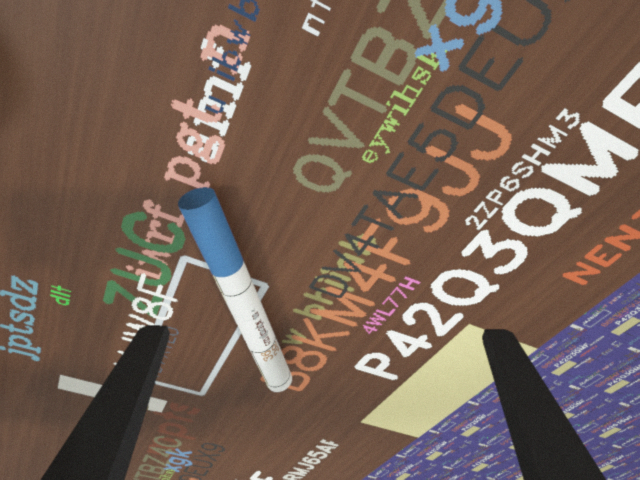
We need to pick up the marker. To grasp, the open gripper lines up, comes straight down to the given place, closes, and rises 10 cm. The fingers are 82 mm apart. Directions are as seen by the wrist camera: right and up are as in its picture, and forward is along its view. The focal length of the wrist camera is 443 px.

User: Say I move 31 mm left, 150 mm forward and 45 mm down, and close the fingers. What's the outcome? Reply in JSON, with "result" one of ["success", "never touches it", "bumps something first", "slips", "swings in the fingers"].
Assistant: {"result": "success"}

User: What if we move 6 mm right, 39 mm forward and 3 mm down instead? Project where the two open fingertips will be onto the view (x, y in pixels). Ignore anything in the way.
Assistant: (225, 315) and (460, 318)

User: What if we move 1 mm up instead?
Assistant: (168, 326) and (483, 330)

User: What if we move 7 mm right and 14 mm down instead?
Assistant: (196, 383) and (511, 387)

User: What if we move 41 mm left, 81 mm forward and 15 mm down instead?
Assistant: (139, 325) and (323, 327)

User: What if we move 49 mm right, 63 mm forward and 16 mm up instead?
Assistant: (342, 258) and (547, 260)

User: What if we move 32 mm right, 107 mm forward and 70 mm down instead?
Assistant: (305, 425) and (469, 428)
